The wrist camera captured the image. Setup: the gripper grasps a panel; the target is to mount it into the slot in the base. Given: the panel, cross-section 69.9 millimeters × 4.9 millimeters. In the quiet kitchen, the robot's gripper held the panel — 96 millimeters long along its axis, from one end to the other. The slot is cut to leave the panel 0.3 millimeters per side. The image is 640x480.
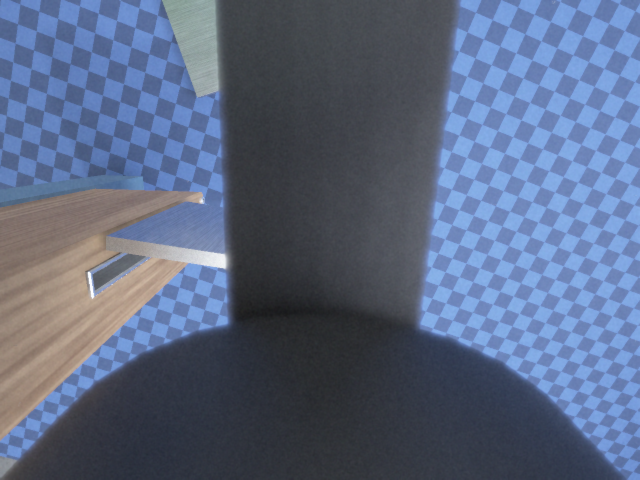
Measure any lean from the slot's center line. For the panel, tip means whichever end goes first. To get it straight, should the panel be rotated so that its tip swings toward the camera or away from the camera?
Away from the camera

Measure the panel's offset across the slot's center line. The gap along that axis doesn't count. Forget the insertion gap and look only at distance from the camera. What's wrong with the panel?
Too far from the camera.

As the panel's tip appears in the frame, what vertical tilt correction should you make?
Tip tilted down

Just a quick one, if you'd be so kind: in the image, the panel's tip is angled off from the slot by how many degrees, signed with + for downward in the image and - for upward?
-7°
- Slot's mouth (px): (148,249)
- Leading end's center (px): (154,219)
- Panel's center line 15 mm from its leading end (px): (189,225)
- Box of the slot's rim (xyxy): [93, 223, 181, 291]
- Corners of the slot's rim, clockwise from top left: (93,275), (180,223), (181,234), (95,291)
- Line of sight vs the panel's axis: 67°
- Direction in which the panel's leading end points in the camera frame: [-0.99, -0.16, -0.04]
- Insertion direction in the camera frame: [-1.00, -0.03, -0.01]

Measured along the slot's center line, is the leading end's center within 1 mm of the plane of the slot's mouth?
Yes
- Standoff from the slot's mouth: 0.6 mm
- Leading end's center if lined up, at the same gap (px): (149,249)
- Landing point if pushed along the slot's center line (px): (153,219)
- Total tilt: 8°
